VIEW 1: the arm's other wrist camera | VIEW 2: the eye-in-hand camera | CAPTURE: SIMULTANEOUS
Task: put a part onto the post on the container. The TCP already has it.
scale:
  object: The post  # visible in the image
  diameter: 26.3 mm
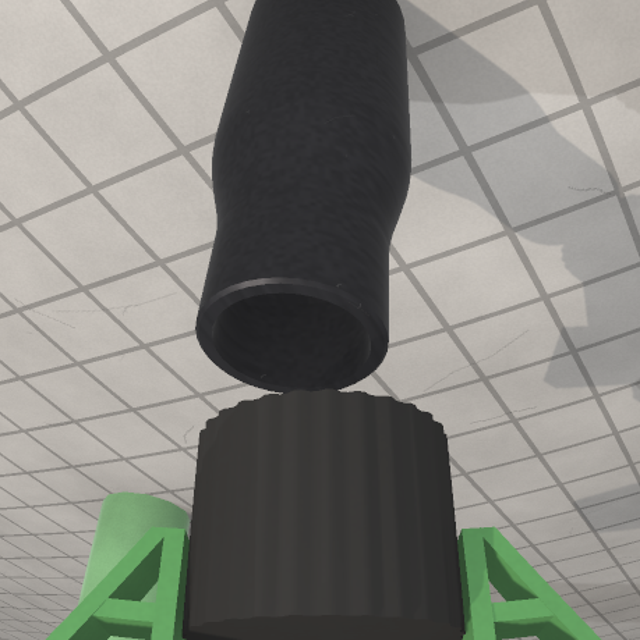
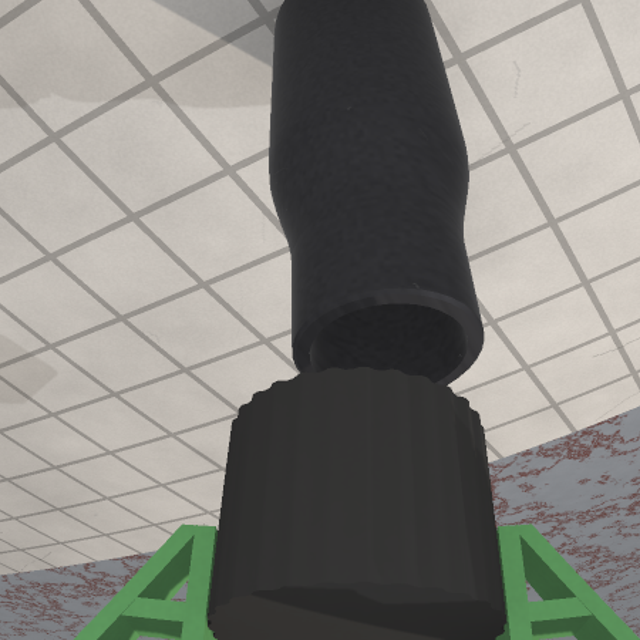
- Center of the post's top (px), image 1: [290, 344]
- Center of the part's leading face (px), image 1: [322, 448]
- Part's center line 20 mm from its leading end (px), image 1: [323, 600]
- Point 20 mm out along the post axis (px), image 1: [276, 474]
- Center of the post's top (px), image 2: [389, 353]
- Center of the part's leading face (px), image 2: [357, 443]
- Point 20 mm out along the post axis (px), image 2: [403, 483]
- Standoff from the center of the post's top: 14.9 mm
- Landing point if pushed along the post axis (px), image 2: [350, 347]
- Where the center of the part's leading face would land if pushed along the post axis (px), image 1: [329, 354]
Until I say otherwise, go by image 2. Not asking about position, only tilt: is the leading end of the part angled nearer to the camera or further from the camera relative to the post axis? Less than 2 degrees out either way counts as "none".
Further
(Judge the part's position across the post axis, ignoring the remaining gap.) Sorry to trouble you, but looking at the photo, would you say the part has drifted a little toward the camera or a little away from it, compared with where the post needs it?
toward
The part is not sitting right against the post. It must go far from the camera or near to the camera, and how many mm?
Far from the camera, by 2.2 mm.
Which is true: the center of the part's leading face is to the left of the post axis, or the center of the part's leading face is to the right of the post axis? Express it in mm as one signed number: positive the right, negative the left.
-5.1
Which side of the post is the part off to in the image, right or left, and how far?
Left, 5.1 mm
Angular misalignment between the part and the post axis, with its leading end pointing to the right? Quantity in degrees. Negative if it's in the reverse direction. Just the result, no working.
+3
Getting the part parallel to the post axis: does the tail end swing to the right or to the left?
Right
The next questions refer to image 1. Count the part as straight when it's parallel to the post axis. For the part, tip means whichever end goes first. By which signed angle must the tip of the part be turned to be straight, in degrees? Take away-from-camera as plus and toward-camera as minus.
+3°
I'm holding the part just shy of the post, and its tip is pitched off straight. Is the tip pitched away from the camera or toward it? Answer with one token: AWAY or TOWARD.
TOWARD
